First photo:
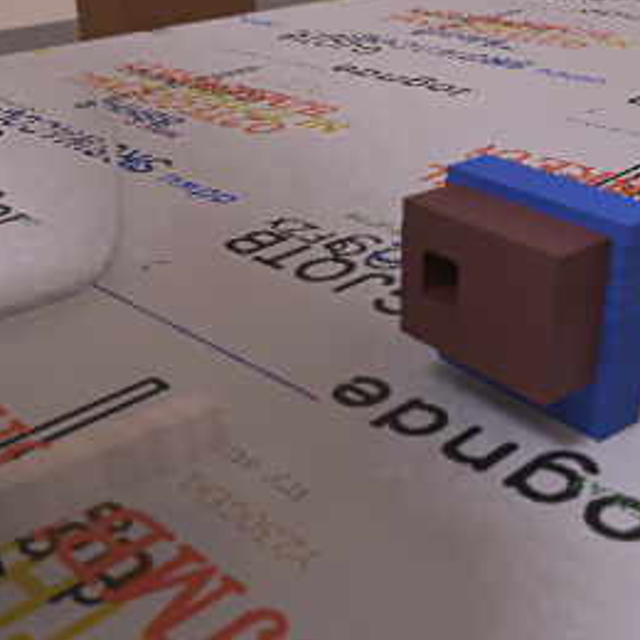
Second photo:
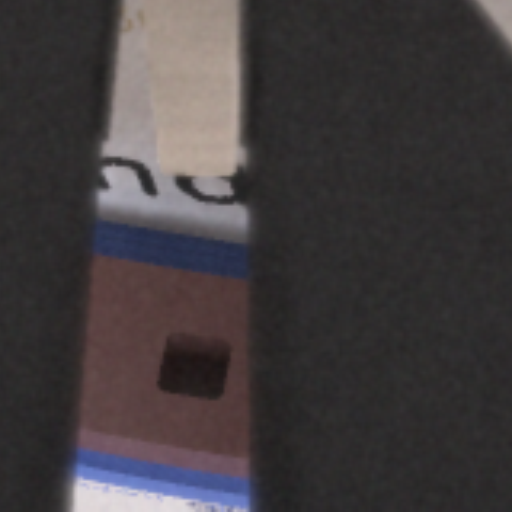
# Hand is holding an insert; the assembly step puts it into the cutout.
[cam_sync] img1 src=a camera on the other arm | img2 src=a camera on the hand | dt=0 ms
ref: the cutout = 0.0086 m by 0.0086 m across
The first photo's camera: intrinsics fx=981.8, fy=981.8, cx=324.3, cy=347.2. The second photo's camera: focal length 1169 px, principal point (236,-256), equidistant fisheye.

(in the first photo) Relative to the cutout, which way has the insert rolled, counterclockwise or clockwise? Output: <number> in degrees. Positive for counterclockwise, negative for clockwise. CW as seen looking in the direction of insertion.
9

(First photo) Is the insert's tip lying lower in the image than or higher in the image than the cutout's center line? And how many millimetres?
8 mm lower

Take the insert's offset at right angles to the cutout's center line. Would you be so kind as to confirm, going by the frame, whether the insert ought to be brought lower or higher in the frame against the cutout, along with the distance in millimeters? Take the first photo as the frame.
Higher, 8 mm

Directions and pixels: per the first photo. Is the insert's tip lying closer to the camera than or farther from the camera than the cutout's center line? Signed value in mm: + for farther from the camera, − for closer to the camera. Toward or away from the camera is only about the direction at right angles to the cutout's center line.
5
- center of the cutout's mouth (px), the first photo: (439,278)
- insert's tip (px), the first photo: (215,420)
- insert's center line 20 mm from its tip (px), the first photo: (89,469)
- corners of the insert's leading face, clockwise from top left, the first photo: (198,390), (224,403), (232,450), (206,436)
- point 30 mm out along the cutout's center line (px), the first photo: (293,330)
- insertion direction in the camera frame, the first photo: [0.79, -0.30, 0.53]
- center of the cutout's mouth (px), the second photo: (194,365)
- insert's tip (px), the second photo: (198,143)
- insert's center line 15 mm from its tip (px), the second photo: (194,66)
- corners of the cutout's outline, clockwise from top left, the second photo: (168,330), (233,341), (221,401), (155,390)
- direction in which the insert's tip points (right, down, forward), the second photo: [0.00, 0.74, 0.67]
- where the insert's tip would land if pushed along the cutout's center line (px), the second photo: (207,298)
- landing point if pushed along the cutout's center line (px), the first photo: (438,332)
